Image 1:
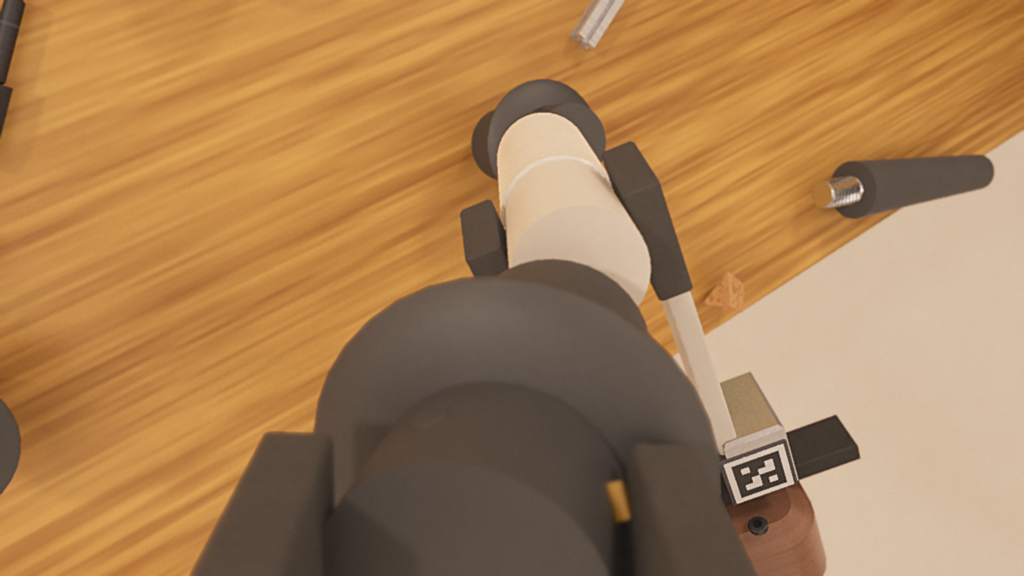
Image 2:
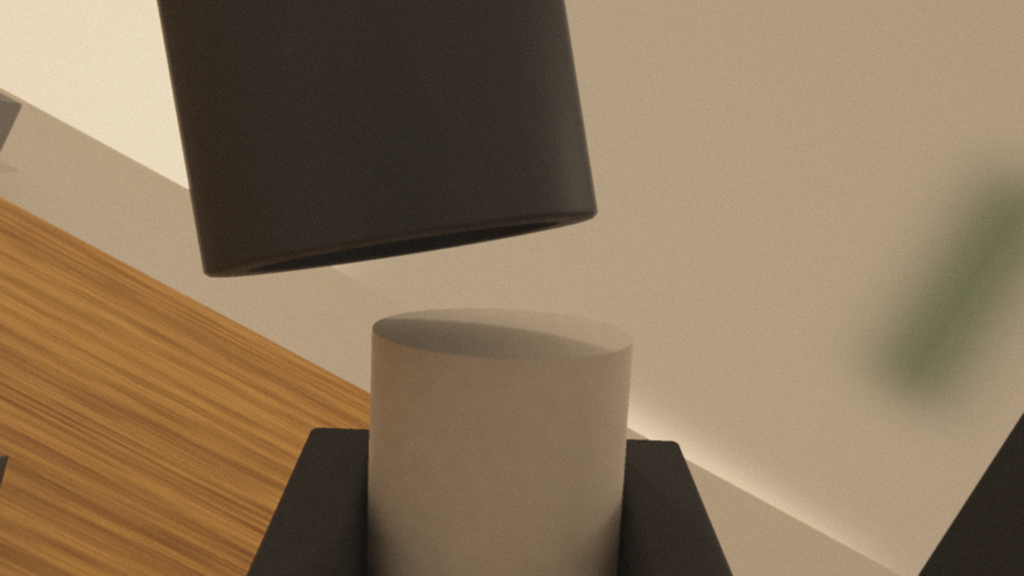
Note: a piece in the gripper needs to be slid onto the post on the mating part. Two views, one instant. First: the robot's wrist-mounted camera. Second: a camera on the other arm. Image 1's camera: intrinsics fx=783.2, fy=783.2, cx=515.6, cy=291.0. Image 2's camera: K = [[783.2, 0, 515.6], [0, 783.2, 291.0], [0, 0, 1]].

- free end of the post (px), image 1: (580, 273)
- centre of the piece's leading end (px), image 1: (555, 348)
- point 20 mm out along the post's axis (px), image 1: (594, 317)
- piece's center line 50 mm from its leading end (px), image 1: (490, 519)
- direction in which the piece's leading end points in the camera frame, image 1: [0.20, -0.33, 0.92]
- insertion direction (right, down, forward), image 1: [-0.03, -0.36, 0.93]
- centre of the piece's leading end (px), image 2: (408, 247)
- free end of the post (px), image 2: (503, 329)
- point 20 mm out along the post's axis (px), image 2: (513, 122)
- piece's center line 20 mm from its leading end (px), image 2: (369, 15)
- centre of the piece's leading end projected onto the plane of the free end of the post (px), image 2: (405, 343)
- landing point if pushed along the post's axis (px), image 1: (551, 329)
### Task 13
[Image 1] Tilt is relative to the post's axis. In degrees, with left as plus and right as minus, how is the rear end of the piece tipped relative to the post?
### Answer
+12.5°
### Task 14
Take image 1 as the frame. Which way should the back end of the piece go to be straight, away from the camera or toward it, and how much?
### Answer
Away from the camera, 5.0 degrees.
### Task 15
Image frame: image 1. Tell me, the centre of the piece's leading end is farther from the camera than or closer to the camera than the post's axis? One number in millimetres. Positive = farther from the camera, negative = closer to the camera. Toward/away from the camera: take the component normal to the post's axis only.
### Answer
9.3
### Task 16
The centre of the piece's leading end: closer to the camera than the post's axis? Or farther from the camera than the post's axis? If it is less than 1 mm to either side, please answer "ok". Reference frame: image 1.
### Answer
farther
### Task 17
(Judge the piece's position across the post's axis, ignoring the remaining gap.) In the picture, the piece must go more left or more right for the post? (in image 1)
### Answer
More right
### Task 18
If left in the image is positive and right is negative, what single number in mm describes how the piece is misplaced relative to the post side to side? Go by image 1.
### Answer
+7.5 mm
